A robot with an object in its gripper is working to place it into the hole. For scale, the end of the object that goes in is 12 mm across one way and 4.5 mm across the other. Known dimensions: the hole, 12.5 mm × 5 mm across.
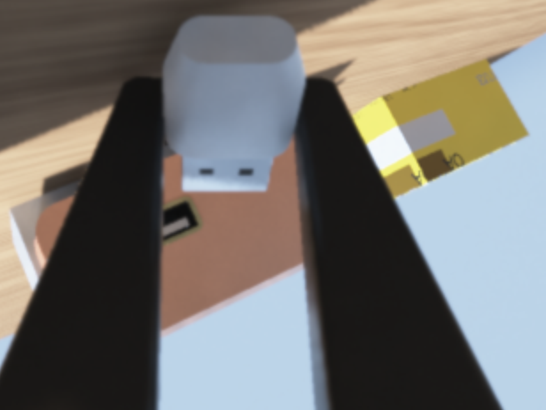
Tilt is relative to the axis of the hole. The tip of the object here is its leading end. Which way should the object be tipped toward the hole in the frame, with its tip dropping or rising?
rising
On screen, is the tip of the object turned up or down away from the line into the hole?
down
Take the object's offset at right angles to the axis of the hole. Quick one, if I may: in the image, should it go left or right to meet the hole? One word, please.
left
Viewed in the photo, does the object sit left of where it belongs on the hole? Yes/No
No
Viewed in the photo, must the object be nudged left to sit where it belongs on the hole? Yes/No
Yes
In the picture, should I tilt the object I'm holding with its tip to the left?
Yes
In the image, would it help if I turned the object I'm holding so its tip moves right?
No
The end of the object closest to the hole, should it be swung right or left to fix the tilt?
It should be swung left.
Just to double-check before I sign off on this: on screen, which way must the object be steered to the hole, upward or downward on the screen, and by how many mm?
Downward, 2 mm
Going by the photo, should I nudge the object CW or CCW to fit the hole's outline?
Nudge it 27° CCW.
